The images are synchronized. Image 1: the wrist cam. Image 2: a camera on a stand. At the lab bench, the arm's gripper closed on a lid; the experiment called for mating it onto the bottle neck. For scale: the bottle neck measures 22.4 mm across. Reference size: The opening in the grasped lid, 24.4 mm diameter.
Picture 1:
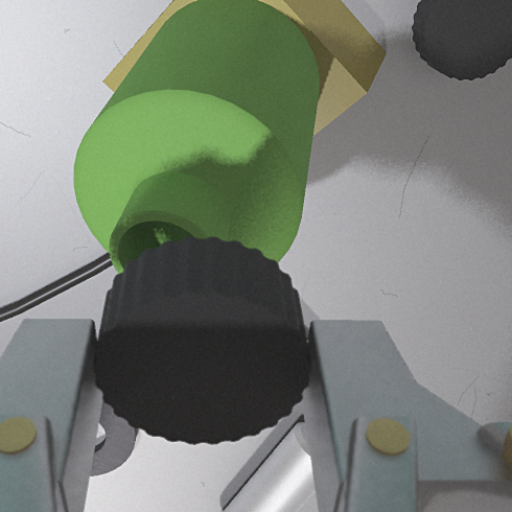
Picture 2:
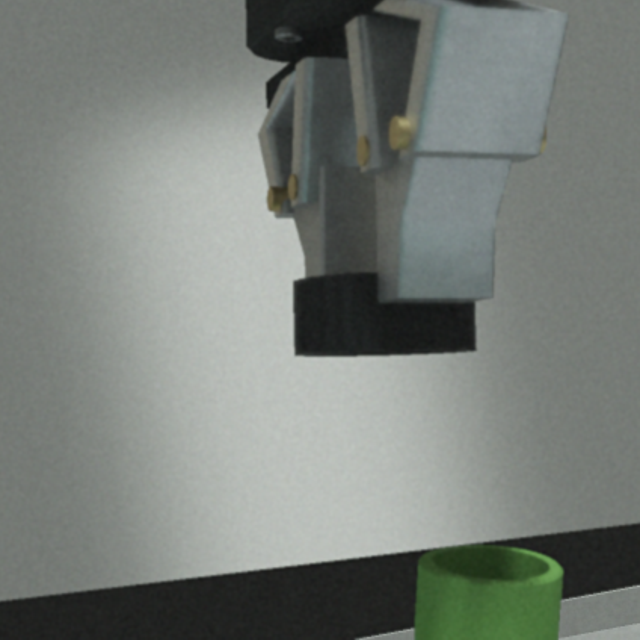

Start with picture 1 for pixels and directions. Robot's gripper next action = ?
Tilt the lid's tail end 10° left and 4° away from the camera, pivoting on its leading end. Move the lid 10 mm left and 18 mm away from the camera. Then guide it straight on.
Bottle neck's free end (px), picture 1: (162, 259)
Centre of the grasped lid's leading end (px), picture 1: (202, 317)
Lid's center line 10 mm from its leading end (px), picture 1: (202, 366)
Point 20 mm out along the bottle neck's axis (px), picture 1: (135, 327)
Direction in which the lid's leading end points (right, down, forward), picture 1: [0.00, -0.62, 0.79]
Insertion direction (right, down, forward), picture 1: [0.18, -0.63, 0.76]
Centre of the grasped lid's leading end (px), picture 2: (385, 353)
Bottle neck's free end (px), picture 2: (491, 563)
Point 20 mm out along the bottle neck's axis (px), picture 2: (499, 435)
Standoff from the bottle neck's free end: 31 mm
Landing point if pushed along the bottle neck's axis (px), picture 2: (374, 542)
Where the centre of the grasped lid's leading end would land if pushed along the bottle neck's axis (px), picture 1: (234, 205)

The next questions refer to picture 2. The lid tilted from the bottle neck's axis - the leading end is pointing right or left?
Right

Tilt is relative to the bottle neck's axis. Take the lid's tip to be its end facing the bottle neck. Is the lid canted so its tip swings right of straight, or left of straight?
Right
